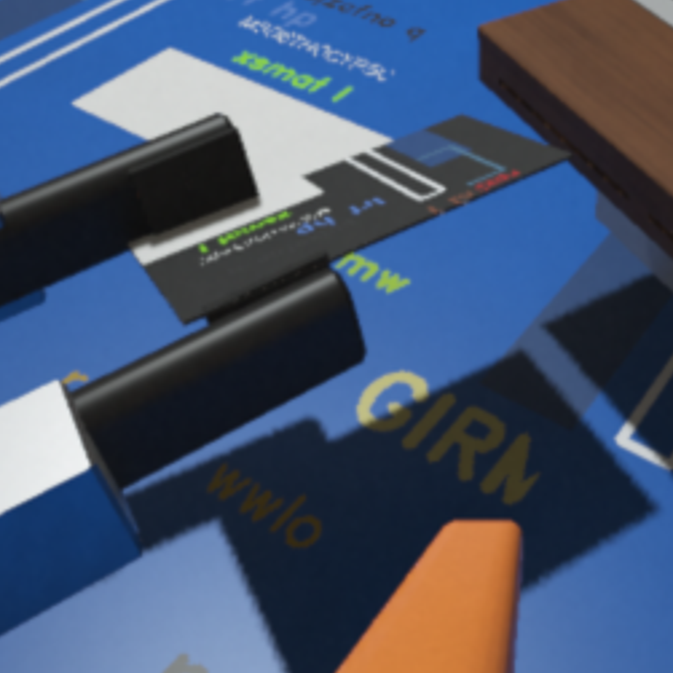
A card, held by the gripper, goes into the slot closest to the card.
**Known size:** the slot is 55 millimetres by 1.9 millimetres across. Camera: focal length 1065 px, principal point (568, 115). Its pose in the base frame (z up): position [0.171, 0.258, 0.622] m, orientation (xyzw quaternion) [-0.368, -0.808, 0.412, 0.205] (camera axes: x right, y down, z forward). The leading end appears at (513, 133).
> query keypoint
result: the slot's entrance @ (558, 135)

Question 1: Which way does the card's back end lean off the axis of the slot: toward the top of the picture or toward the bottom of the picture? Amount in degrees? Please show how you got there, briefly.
Leading end at (513, 133)
50 mm back along its center line: (318, 213)
If it were straight, that would be at (316, 206)
The difference has a component of 7.2 px toward the bottom of the picture
At about 4.62 px/mm, that's 7.2 / 4.62 = 1.6 mm
Its back end leans asin(1.6 / 50) = 2° that way, so its leading end points toward the top of the picture
Answer: Down, 2°

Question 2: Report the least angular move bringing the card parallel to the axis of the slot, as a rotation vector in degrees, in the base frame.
[-1, -2, -1]

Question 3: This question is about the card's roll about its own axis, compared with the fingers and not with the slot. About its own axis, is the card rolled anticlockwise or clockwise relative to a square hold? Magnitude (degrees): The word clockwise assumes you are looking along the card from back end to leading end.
Anticlockwise, 21°

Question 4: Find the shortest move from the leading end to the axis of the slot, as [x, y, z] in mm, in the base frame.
[1.8, 6.5, 0.5]

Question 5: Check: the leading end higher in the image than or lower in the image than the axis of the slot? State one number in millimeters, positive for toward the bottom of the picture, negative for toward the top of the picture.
-4.1

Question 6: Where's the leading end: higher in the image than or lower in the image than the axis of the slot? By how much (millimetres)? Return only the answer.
Higher, 4.1 mm

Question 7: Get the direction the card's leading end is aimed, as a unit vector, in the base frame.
[-0.96, 0.26, 0.03]

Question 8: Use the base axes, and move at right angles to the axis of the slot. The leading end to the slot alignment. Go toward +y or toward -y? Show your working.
Move toward the bottom of the picture ≈ 4.1 mm, along [0.18, 0.63, -0.75]
Move away from the viewer ≈ -5.5 mm, along [-0.20, -0.72, -0.66]
y: 4.1 × 0.63 + -5.5 × -0.72 = 6.5 mm
Answer: +y

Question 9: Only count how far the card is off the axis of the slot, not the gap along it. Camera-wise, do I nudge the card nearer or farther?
nearer

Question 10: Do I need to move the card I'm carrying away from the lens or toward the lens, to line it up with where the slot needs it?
I need to move it toward the lens.

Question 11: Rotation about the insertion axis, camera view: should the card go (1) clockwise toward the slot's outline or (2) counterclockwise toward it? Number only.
1

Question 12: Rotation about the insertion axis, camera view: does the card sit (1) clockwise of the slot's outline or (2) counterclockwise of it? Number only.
2

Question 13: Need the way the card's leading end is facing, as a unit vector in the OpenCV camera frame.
[0.82, -0.34, 0.46]

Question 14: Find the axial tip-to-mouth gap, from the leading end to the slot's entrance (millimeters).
8.4 mm

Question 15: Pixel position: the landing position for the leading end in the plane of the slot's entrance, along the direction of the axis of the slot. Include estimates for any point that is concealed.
(543, 122)
